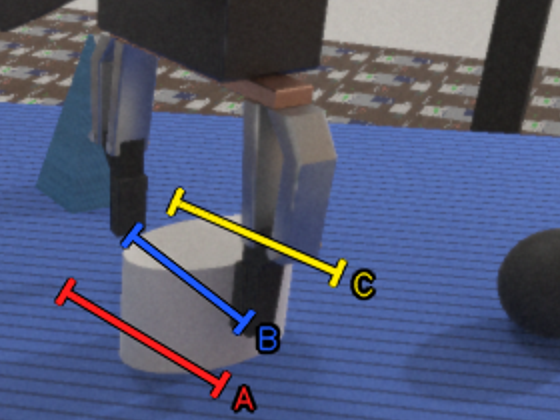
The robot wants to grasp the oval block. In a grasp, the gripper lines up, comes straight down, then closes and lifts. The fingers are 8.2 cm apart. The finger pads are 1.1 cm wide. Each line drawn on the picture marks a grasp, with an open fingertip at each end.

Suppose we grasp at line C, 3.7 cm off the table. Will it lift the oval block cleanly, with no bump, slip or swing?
Yes.
